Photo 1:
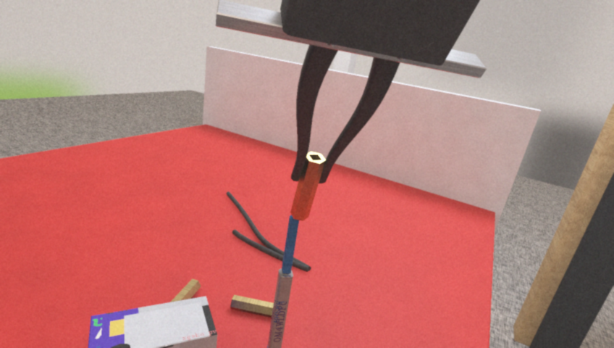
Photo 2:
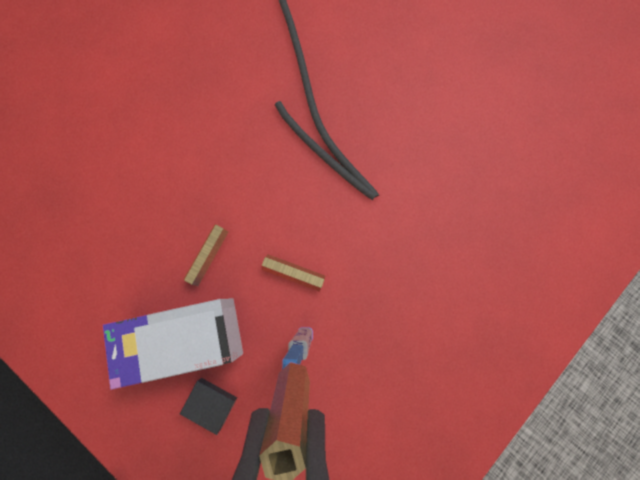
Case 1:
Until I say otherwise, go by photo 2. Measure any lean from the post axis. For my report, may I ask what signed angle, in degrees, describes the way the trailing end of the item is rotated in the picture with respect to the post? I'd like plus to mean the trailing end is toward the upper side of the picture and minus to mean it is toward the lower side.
-15°
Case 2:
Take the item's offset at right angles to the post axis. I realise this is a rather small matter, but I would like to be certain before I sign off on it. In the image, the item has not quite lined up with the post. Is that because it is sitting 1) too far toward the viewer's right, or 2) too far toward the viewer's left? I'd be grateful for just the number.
1
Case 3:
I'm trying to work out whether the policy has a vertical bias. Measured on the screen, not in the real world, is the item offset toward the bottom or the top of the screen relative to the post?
Bottom
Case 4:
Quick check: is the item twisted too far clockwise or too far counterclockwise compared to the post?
counterclockwise
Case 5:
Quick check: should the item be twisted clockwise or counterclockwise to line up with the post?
clockwise
